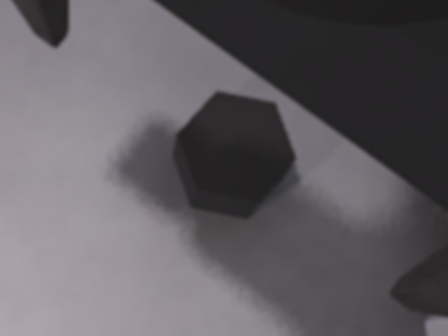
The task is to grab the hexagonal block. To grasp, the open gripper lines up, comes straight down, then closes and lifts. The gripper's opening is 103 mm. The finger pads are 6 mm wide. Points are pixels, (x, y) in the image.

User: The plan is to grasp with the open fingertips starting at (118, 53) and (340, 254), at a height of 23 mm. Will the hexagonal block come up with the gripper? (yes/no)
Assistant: yes
